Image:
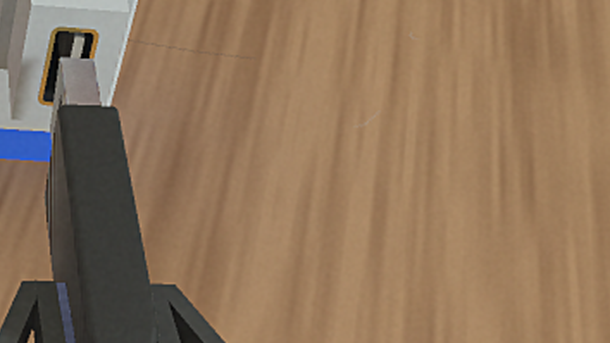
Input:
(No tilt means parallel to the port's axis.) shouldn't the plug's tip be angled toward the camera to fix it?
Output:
yes
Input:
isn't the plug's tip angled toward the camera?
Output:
no
